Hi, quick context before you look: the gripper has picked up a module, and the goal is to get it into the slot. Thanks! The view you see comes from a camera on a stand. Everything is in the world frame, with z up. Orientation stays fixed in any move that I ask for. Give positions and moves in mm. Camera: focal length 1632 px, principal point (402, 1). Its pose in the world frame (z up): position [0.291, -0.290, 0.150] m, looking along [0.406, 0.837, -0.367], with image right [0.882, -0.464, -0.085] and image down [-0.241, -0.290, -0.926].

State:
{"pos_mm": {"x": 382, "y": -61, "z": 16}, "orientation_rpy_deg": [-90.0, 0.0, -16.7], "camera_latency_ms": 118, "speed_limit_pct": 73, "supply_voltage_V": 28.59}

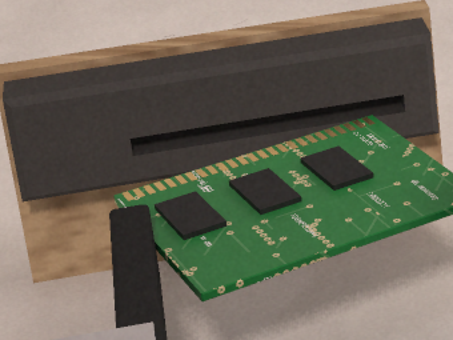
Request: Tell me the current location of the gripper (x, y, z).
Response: {"x": 382, "y": -61, "z": 16}
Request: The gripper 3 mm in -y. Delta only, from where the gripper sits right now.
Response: {"x": 0, "y": -3, "z": 0}
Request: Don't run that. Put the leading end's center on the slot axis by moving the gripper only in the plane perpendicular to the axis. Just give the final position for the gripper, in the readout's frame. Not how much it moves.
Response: {"x": 388, "y": -63, "z": 13}
